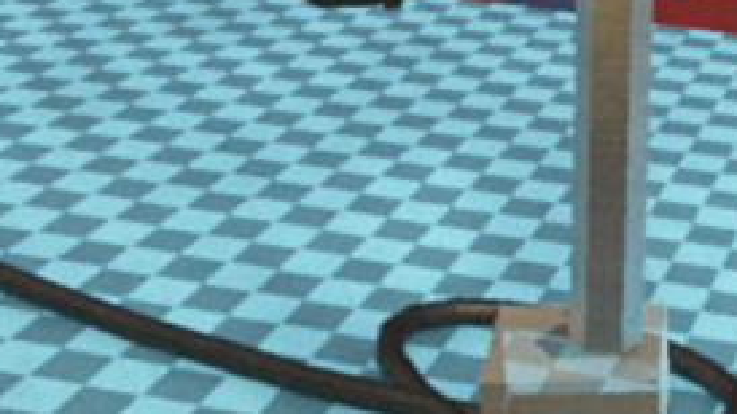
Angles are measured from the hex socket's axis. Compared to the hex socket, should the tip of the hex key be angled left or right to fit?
Right.
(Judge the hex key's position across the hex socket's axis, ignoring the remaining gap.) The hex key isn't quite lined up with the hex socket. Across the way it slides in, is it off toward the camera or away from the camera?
toward
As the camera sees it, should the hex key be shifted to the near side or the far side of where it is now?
the far side
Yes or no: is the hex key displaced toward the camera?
Yes
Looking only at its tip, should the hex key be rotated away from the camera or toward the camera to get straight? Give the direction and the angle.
Away from the camera, 5°
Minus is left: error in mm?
2.2 mm
